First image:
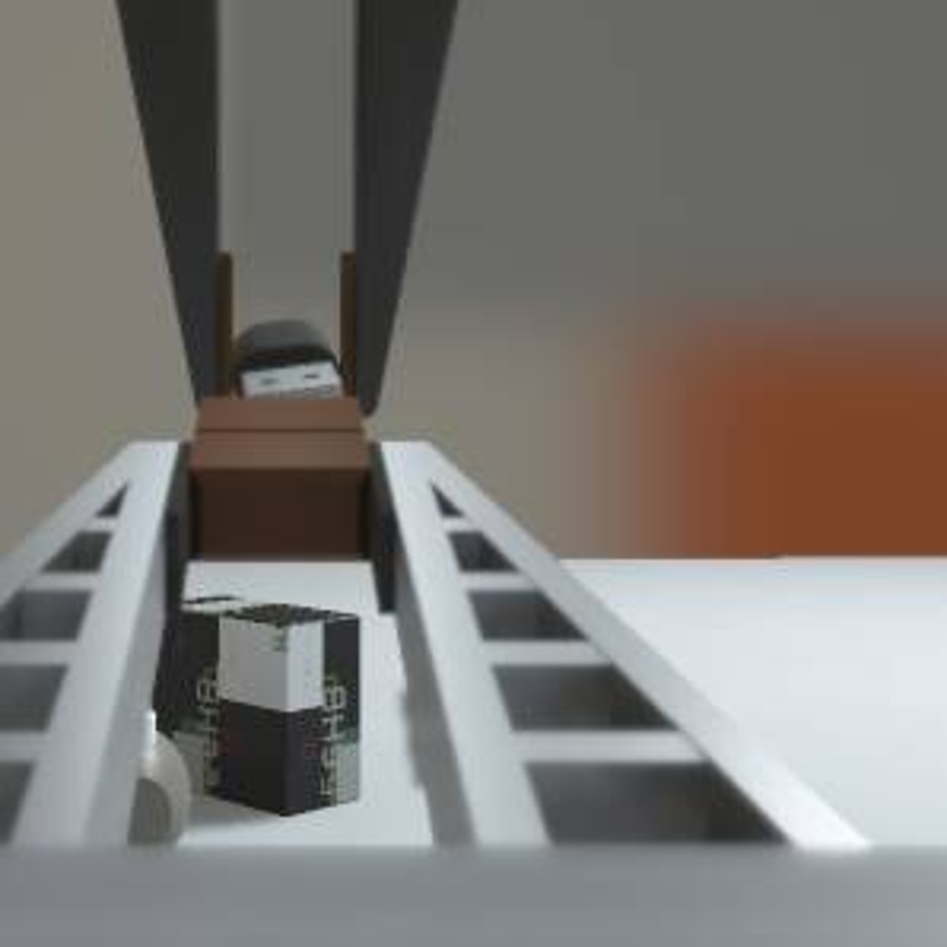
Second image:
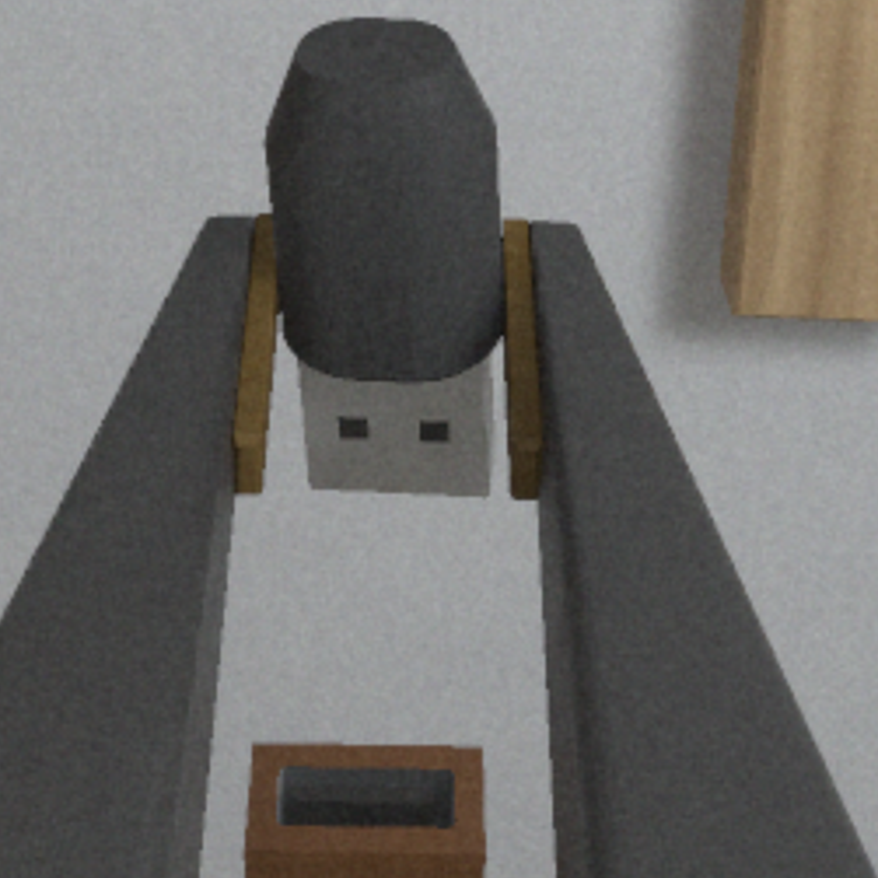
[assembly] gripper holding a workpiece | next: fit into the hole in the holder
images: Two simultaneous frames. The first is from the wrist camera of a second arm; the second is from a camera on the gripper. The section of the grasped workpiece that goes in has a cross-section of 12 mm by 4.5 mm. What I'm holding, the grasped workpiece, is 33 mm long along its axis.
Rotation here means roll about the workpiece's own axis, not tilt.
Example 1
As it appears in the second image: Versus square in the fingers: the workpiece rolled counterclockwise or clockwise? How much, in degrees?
clockwise, 7 deg
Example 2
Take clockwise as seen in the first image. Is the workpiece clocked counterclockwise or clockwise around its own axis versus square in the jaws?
counterclockwise
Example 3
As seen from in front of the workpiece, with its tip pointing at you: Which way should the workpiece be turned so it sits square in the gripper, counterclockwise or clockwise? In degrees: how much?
clockwise, 7 deg
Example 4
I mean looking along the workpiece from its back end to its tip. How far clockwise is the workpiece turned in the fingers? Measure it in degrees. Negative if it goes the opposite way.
7
